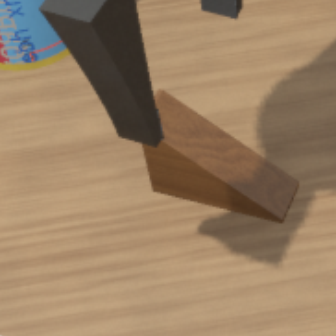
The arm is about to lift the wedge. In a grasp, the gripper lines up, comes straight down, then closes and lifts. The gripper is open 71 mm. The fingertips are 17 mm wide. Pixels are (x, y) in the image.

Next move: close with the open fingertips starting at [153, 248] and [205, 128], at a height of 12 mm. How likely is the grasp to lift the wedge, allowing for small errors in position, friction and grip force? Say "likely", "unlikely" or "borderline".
likely
